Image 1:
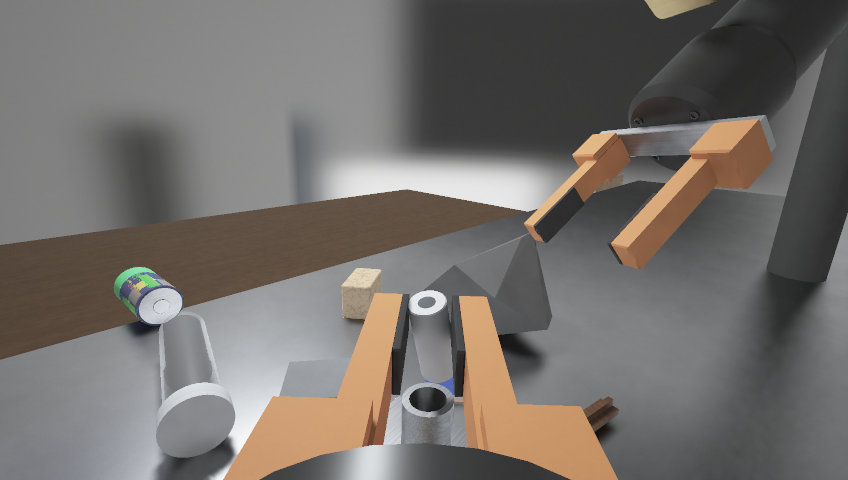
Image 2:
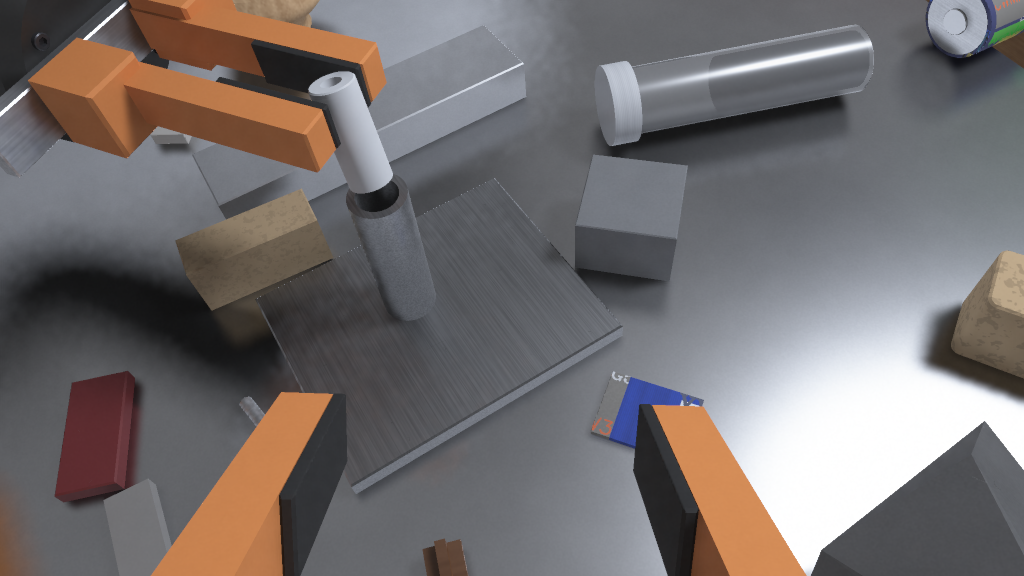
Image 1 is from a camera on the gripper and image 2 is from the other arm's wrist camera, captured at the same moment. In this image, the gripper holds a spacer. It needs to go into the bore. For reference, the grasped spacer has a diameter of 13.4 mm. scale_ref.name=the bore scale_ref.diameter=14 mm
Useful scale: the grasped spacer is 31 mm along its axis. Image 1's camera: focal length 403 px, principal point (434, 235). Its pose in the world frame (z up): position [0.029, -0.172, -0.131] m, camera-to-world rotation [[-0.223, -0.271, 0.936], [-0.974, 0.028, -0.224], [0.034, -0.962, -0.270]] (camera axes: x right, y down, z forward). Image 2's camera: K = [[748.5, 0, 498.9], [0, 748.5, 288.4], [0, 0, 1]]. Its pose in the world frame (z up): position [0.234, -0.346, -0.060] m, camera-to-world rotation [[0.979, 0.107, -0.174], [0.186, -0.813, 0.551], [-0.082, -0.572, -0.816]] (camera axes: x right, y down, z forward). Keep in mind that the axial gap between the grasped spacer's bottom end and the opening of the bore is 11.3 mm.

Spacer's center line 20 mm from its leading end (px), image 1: (431, 328)

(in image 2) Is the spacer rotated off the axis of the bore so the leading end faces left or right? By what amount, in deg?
Right, 4°

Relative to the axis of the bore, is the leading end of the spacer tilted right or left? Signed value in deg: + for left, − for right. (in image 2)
-4
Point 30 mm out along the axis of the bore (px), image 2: (353, 122)
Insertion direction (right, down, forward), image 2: [0.08, 0.57, 0.82]
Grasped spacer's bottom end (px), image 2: (371, 180)
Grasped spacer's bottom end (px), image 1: (438, 368)
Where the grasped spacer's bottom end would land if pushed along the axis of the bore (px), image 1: (437, 394)
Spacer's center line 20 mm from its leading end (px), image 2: (346, 120)
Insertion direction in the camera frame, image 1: [-0.03, 0.96, 0.27]
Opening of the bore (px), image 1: (428, 398)
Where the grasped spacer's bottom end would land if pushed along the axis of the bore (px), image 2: (379, 205)
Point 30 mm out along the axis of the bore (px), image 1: (430, 326)

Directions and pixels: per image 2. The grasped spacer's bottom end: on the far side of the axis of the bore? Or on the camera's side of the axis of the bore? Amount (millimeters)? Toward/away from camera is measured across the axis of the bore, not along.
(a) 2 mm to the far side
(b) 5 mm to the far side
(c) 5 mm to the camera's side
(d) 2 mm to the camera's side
c

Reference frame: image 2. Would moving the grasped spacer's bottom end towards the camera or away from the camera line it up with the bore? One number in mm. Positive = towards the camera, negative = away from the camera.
-5

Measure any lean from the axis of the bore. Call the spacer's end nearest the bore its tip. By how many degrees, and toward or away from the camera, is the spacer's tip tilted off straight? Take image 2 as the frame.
17 degrees, toward the camera.

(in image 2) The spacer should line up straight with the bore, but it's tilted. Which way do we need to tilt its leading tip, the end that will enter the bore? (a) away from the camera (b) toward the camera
a
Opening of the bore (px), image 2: (376, 194)
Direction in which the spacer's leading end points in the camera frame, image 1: [0.13, 0.86, 0.49]

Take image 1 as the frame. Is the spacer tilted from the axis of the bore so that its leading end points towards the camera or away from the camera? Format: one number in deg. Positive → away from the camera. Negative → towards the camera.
15

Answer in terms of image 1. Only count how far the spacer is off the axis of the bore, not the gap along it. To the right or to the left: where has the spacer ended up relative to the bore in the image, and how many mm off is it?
To the right, 4 mm

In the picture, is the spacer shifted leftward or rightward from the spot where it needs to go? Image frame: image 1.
It's shifted rightward.
